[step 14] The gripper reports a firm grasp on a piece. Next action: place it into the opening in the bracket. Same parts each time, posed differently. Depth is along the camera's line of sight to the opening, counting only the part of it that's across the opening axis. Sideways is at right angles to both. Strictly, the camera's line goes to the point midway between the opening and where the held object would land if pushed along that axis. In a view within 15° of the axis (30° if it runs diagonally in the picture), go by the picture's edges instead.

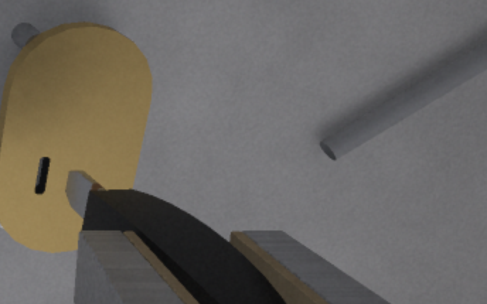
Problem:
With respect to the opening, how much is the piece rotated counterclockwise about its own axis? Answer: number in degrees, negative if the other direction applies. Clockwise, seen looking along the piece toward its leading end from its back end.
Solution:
0
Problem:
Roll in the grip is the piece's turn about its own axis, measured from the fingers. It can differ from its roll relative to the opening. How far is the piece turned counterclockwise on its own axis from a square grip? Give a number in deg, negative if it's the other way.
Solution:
-4
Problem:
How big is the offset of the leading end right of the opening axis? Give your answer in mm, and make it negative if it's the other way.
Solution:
3.3
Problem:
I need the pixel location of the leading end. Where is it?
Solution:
(69, 181)

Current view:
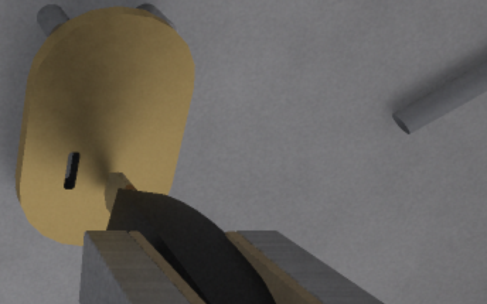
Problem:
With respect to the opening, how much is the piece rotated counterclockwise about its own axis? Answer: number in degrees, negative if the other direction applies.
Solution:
-9
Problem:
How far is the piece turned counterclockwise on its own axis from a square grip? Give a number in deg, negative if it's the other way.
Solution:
-9
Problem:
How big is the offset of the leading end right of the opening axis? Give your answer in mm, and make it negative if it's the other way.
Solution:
4.7
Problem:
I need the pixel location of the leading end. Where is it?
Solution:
(109, 183)

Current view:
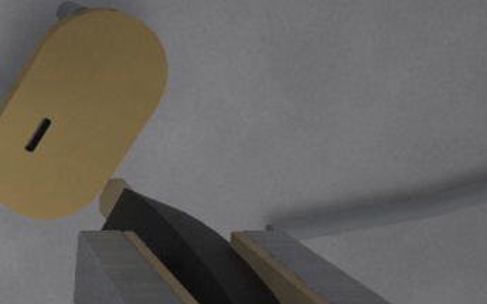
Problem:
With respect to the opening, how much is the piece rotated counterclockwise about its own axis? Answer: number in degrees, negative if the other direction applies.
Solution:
6
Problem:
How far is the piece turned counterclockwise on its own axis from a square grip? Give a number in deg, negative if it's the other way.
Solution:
-23
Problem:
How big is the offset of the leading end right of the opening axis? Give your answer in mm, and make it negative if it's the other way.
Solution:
5.7
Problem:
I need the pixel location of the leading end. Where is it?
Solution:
(105, 189)
